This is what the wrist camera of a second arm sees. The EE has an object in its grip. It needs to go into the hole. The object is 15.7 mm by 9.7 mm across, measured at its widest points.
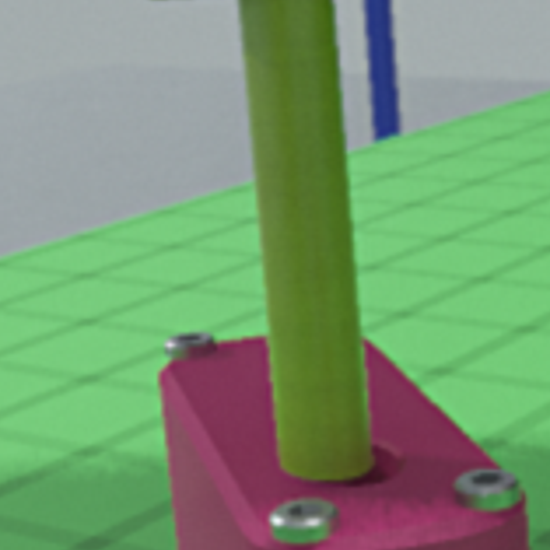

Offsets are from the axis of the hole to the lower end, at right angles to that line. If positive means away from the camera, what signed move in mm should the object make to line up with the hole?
+2 mm

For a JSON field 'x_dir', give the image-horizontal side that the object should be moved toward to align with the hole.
right

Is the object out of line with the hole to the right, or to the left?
left

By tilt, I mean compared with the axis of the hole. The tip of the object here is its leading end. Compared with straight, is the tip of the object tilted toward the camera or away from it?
The tip is tilted 5° toward the camera.

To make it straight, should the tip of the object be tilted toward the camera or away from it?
The tip should be tilted 5° away from the camera.

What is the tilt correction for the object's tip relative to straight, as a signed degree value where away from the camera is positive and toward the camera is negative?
+5°
